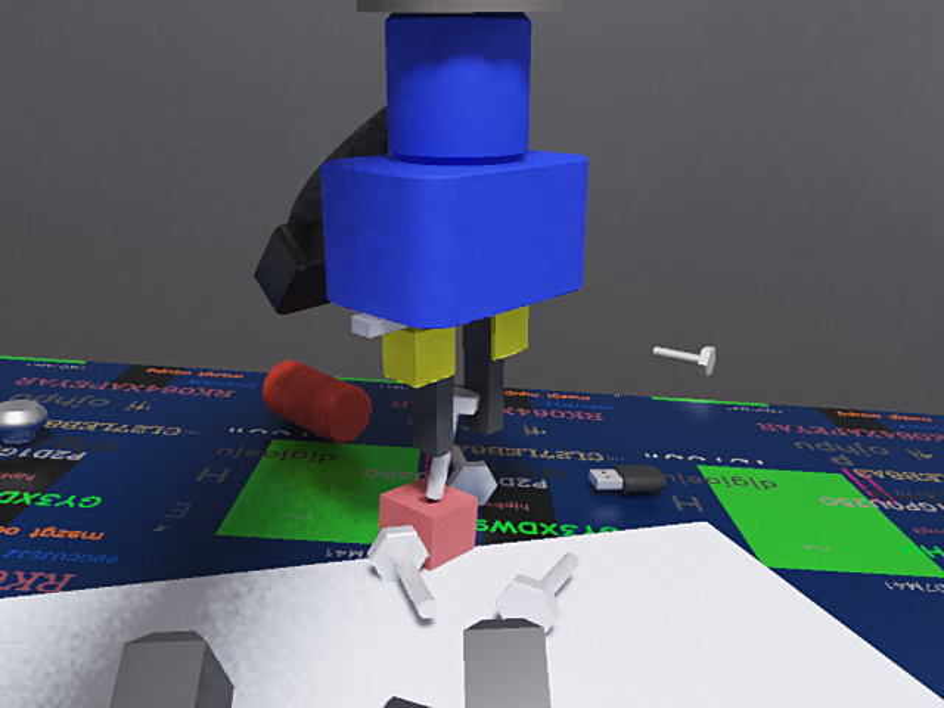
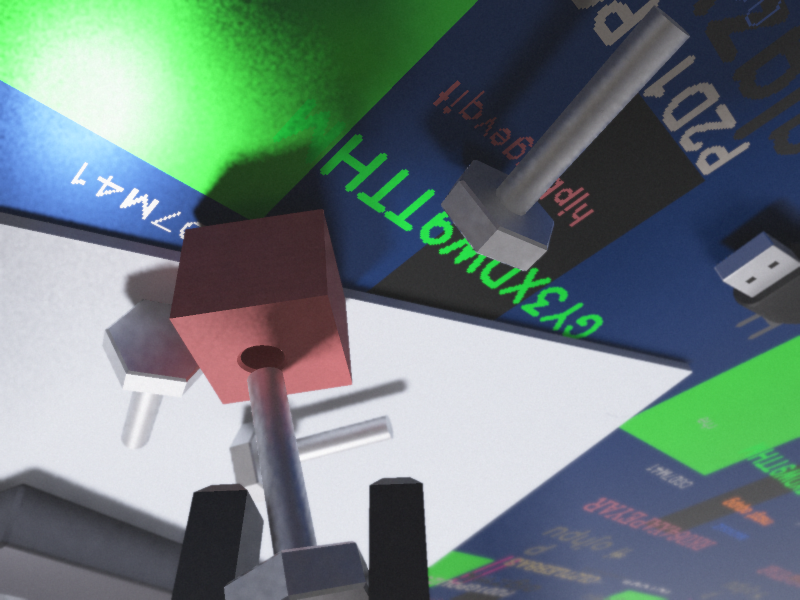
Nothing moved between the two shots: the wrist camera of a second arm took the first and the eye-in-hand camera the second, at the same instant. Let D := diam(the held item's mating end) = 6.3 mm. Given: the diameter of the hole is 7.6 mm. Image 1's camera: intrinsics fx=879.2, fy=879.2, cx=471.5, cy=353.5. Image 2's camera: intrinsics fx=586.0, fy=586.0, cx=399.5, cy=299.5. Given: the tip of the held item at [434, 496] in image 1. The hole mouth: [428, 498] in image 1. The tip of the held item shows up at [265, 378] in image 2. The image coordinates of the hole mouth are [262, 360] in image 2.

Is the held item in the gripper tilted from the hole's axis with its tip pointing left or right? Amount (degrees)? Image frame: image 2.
Left, 9°
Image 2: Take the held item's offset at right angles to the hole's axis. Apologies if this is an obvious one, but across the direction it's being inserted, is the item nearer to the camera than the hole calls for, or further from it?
further
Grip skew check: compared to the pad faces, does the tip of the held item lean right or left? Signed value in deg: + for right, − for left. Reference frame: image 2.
-15
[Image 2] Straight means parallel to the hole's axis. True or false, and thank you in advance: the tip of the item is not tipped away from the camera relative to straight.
False
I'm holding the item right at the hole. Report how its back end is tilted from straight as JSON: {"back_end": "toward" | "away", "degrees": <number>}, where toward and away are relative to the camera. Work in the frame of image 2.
{"back_end": "toward", "degrees": 2}
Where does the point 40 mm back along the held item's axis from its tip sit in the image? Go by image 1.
[453, 391]
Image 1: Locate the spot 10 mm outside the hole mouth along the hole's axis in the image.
[430, 473]
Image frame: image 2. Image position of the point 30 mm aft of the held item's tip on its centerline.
[294, 544]
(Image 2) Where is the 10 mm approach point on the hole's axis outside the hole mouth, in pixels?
[260, 409]
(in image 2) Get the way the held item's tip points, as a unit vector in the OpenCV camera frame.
[-0.29, -0.72, 0.63]
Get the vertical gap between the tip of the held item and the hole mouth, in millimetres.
2 mm
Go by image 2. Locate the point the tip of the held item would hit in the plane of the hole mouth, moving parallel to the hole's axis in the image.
[265, 369]
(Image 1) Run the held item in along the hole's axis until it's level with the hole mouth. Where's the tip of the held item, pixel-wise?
[434, 501]
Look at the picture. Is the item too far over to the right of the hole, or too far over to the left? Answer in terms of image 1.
right
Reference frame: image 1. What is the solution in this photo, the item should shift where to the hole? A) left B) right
A
